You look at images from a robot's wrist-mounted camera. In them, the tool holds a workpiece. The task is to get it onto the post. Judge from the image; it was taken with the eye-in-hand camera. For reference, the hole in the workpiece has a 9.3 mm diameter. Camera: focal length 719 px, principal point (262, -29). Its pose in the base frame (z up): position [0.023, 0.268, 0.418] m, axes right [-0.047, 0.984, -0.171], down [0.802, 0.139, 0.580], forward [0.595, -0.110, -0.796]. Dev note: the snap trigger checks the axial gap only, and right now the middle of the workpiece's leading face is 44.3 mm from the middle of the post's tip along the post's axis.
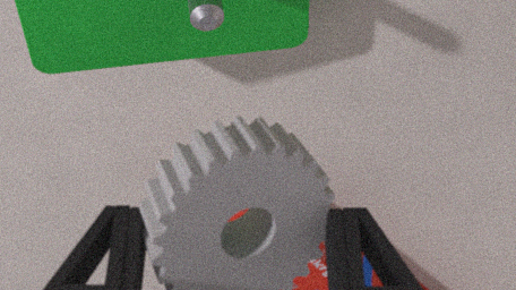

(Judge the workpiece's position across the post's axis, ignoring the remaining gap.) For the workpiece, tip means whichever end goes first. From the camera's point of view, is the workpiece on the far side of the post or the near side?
The far side
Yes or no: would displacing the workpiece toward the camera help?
Yes
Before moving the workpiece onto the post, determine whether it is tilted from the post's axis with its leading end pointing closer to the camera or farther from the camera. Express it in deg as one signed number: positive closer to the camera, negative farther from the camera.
-16
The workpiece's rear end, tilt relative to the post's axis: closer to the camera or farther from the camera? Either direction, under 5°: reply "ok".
Closer
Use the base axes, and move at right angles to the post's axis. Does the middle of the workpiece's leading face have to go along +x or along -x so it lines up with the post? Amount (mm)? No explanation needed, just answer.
2.2 mm -x
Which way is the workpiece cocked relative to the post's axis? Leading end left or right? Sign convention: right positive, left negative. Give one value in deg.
-14
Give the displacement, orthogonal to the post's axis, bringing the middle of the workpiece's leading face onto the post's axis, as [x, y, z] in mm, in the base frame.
[-2.2, 0.0, -0.1]
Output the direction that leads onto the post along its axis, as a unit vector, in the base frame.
[0.02, -0.31, -0.95]
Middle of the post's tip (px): (207, 23)
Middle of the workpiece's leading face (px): (228, 198)
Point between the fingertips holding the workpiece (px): (236, 217)
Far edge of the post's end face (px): (208, 29)
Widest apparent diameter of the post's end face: 18 px
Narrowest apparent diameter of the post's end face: 14 px
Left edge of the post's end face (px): (198, 24)
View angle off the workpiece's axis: 39°
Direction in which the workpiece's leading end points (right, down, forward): [-0.36, -0.29, 0.89]
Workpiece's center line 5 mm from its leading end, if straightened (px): (232, 223)
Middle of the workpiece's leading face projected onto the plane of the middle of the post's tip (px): (207, 30)
